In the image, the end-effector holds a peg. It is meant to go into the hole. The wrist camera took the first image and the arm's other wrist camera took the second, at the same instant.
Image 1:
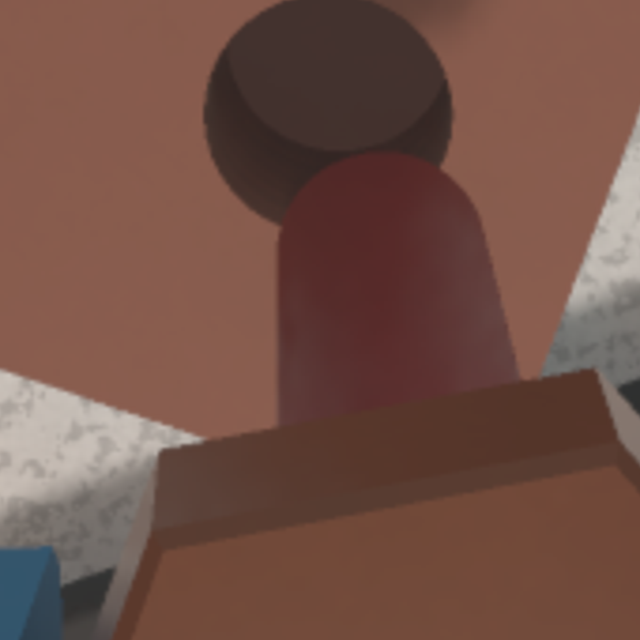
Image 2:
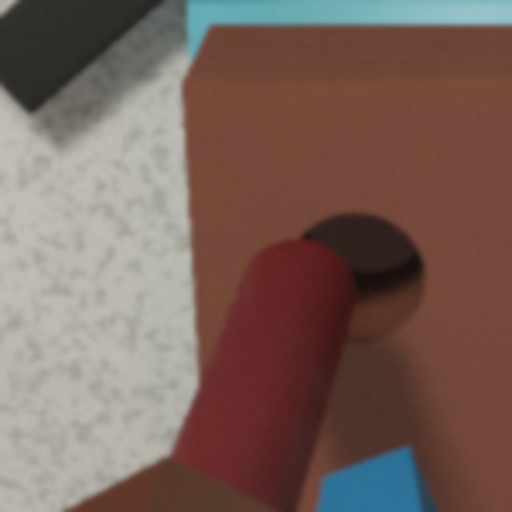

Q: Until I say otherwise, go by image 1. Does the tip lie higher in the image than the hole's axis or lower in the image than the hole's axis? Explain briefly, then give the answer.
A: Tip at (381,248), hole at (328,115)
Gap along the axis ≈ 11.0 mm
Pushed straight in, it lands at (384,195)
Its miss has a component of 79.9 px down in the image
Scale that way ≈ 18.65 px/mm
Offset = 79.9 / 18.65 = 4.3 mm
Final answer: lower
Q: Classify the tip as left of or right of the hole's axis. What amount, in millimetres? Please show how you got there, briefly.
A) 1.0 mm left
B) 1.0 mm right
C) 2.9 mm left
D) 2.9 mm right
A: Tip at (381,248), hole at (328,115)
Gap along the axis ≈ 11.0 mm
Pushed straight in, it lands at (384,195)
Its miss has a component of 54.9 px right
Scale that way ≈ 19.17 px/mm
Offset = 54.9 / 19.17 = 2.9 mm
Final answer: D
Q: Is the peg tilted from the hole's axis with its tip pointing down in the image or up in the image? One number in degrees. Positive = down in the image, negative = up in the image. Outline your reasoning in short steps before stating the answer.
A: Tip at (381,248)
50 mm back along its center line: (426,606)
If it were straight, that would be at (357,613)
The difference has a component of 6.1 px up in the image
At about 27.32 px/mm, that's 6.1 / 27.32 = 0.2 mm
Its rear end leans asin(0.2 / 50) = 0° that way
Final answer: 0
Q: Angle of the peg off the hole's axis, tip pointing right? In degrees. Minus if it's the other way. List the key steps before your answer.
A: Tip at (381,248)
50 mm back along its center line: (426,606)
If it were straight, that would be at (357,613)
The difference has a component of 68.7 px right
At about 28.91 px/mm, that's 68.7 / 28.91 = 2.4 mm
Its rear end leans asin(2.4 / 50) = 3° that way, so its tip points left
Final answer: -3
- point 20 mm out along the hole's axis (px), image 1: (314,208)
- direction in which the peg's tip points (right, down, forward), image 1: [-0.09, -0.20, 0.98]
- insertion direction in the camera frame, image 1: [-0.04, -0.21, 0.98]
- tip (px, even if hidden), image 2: (300,288)
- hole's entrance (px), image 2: (356,278)
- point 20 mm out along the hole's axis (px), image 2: (341,356)
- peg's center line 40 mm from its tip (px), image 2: (233,483)
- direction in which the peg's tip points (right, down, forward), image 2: [0.00, -0.37, 0.93]
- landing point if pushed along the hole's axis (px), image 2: (310,248)
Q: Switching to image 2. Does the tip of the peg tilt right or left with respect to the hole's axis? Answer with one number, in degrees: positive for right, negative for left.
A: 2
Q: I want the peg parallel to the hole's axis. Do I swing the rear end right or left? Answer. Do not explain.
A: right
